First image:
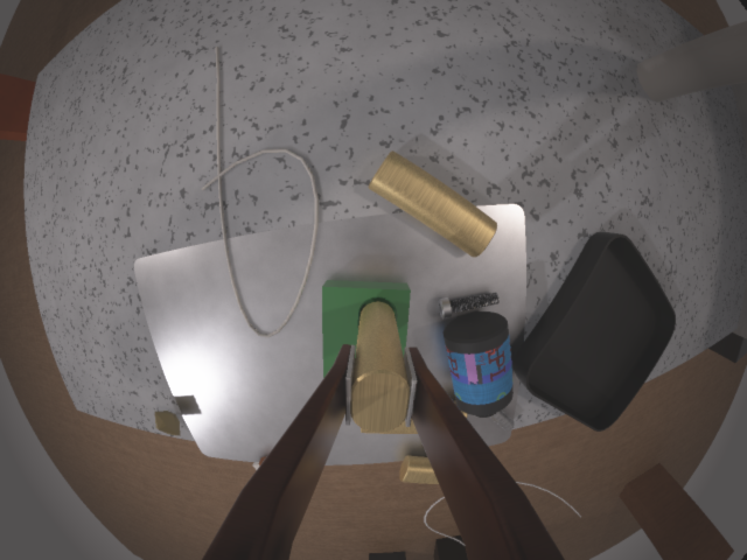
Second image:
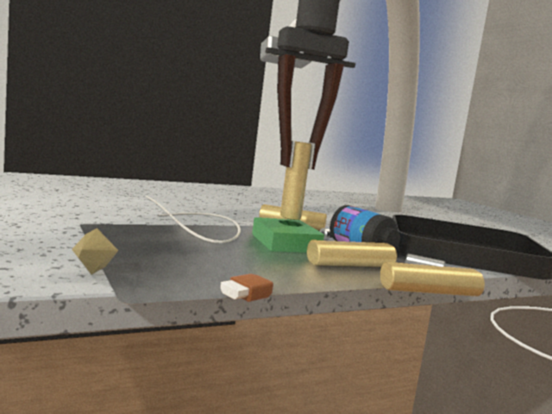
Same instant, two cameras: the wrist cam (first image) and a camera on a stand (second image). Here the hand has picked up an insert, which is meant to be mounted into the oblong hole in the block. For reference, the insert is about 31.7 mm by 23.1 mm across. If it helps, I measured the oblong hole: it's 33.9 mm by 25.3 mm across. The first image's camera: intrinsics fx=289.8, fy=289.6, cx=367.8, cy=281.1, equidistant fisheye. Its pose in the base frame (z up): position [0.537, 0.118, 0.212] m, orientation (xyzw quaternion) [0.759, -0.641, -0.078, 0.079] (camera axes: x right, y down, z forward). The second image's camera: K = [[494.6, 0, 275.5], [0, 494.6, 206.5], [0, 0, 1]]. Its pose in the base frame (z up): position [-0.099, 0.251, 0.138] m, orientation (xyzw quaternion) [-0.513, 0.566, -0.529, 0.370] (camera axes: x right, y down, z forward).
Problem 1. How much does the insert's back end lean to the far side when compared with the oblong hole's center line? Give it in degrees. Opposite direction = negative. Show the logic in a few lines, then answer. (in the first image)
Leading end at (377, 323)
50 mm back along its center line: (378, 358)
If it were straight, that would be at (378, 358)
The difference has a component of 0.0 px to the near side
At about 1.7 px/mm, that's 0.0 / 1.7 = 0.0 mm
Its back end leans asin(0.0 / 50) = 0° that way
Answer: 0
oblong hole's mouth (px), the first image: (377, 321)
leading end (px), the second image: (290, 217)
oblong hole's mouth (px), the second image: (290, 223)
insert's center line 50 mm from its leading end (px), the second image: (296, 176)
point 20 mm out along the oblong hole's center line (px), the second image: (292, 206)
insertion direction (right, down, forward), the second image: [-0.12, 0.98, 0.17]
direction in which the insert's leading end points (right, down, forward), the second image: [-0.12, 0.98, 0.17]
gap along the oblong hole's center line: 7.2 mm
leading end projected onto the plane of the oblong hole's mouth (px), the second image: (289, 222)
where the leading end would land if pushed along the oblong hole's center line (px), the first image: (377, 320)
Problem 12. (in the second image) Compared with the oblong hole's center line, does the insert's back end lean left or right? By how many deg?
0°
